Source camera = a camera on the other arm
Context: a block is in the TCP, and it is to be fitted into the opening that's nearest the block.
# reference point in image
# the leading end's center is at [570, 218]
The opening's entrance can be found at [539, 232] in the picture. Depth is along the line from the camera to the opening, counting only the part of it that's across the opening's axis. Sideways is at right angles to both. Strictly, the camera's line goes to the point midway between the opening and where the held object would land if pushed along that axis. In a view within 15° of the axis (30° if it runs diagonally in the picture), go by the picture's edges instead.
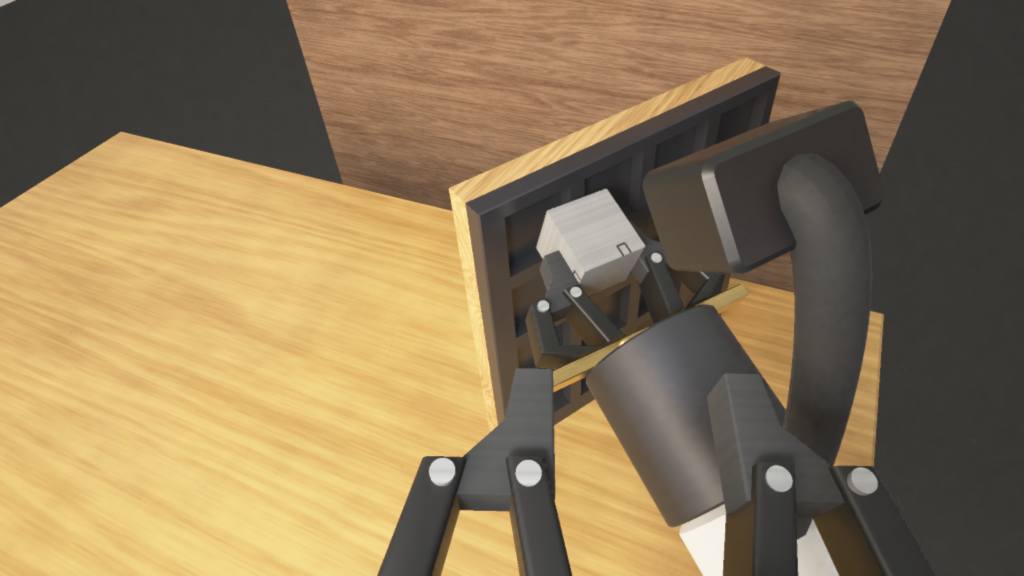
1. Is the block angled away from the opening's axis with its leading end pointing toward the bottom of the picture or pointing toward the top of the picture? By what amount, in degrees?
17 degrees up

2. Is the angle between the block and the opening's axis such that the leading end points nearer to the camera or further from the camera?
Nearer

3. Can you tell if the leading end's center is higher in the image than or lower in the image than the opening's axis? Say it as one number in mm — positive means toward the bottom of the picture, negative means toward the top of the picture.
-14

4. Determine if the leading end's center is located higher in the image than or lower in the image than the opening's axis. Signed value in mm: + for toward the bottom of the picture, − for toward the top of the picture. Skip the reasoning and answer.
-14

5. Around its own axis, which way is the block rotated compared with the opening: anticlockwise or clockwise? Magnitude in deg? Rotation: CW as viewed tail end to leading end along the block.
0 degrees

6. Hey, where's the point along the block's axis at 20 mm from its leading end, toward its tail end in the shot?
[592, 254]

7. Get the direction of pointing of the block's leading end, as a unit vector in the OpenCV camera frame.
[-0.46, -0.81, 0.36]

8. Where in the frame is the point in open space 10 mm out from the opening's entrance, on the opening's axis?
[552, 243]

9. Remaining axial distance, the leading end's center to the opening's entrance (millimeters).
12 mm

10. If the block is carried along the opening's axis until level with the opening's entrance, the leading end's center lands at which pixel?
[553, 205]

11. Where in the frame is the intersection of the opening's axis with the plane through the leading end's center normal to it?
[555, 246]
